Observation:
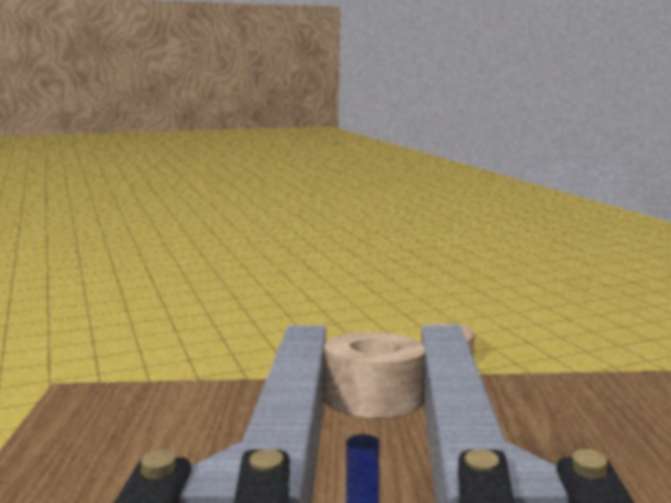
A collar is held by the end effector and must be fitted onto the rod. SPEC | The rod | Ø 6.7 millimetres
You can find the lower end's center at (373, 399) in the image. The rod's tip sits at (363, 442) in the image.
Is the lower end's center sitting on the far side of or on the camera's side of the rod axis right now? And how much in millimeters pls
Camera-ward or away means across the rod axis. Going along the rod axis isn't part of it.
2.6 mm to the far side
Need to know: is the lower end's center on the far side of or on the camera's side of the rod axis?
Far side
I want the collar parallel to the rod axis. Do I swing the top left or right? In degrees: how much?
1 degree left
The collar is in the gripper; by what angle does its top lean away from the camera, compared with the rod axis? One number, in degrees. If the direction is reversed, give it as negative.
5
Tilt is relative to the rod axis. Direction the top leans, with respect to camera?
Away from the camera.
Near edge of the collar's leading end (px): (373, 419)
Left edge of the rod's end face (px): (345, 442)
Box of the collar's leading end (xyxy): [322, 381, 423, 419]
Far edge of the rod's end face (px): (363, 433)
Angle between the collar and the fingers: 97 degrees
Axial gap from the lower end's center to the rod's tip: 7.0 mm
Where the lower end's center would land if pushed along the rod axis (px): (372, 435)
